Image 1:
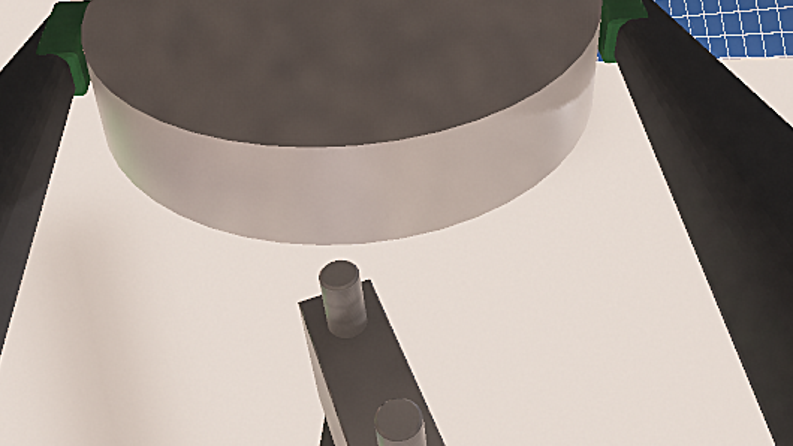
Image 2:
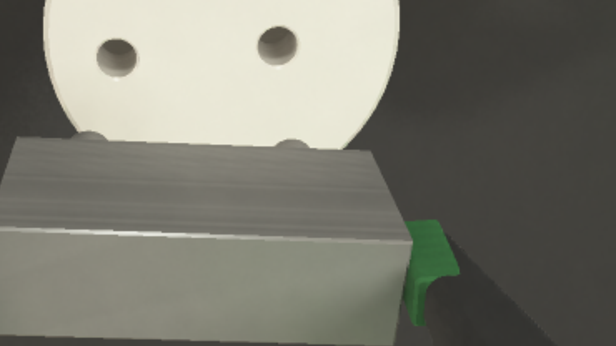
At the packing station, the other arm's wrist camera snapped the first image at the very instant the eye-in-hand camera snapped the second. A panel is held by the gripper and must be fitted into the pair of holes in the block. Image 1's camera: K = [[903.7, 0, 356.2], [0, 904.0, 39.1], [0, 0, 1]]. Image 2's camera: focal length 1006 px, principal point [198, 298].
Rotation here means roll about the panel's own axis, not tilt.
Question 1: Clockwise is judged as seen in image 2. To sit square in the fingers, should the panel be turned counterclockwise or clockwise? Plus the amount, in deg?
7° counterclockwise

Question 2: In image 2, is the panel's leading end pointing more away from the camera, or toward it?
Away

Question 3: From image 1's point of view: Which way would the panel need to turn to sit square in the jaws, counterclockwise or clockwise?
Clockwise
